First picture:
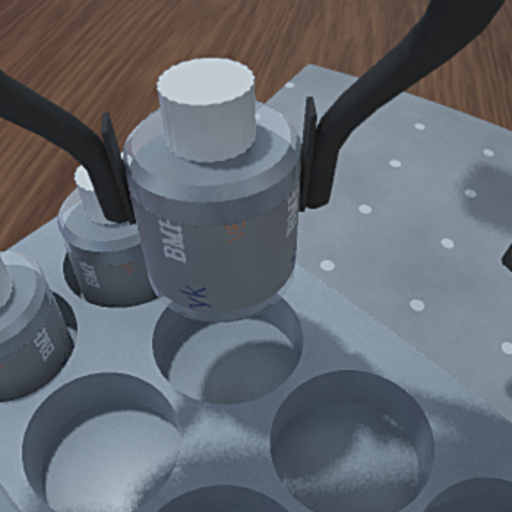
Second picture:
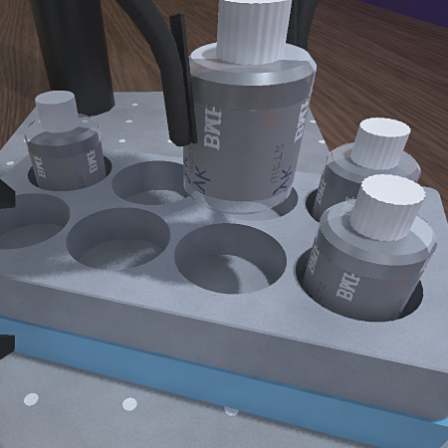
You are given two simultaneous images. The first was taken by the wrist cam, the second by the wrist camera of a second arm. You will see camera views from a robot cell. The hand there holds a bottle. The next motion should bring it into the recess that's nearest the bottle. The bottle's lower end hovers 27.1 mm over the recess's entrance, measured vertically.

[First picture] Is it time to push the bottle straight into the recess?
Yes. It's lined up and straight, so guide it straight in.

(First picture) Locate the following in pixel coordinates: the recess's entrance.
(227, 337)

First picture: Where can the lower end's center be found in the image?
(222, 269)

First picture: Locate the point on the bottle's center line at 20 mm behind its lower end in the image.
(216, 205)

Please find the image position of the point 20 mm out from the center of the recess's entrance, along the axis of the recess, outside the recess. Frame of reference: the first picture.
(223, 289)

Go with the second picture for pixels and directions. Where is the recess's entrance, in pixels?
(229, 255)

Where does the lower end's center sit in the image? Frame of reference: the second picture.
(236, 188)

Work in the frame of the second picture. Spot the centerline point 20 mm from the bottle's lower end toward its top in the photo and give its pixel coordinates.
(242, 125)

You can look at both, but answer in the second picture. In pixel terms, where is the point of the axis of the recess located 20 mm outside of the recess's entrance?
(234, 207)

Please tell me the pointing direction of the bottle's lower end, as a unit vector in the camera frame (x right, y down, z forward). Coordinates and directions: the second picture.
[0.03, 0.71, 0.71]

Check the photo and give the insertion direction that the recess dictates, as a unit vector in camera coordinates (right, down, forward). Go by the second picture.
[0.03, 0.71, 0.71]

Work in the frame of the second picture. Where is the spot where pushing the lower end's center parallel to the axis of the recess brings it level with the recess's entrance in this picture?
(229, 255)

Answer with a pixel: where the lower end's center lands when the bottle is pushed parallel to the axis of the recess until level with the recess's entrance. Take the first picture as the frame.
(227, 337)
